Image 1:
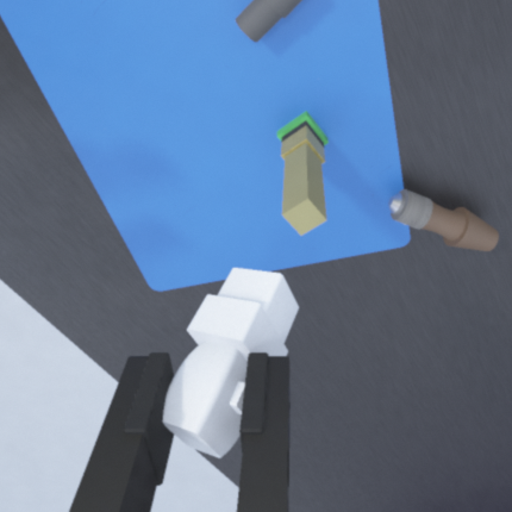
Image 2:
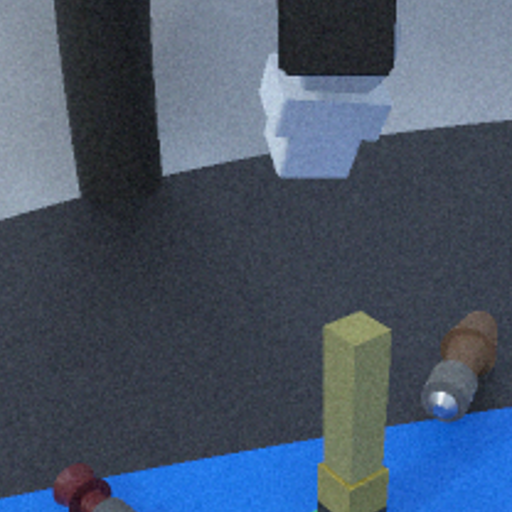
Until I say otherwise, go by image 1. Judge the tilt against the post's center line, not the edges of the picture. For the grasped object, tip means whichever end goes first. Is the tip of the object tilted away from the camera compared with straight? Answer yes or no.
no

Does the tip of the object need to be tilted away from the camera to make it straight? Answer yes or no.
yes

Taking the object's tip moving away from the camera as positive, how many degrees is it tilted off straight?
-15°

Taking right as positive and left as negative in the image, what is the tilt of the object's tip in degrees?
20°

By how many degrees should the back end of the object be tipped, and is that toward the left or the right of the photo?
20°, toward the right.

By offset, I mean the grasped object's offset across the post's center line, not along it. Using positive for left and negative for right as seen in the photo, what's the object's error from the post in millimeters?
+15.2 mm

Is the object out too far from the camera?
No

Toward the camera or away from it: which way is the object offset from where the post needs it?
Toward

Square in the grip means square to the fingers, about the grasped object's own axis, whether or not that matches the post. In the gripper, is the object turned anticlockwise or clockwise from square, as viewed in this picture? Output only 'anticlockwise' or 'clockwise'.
anticlockwise

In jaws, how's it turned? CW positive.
-18°

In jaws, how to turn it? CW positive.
+18°

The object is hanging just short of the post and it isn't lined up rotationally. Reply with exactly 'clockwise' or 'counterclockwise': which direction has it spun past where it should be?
clockwise

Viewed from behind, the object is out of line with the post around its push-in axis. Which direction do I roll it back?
Counterclockwise

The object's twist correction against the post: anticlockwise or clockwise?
The twist correction is anticlockwise.
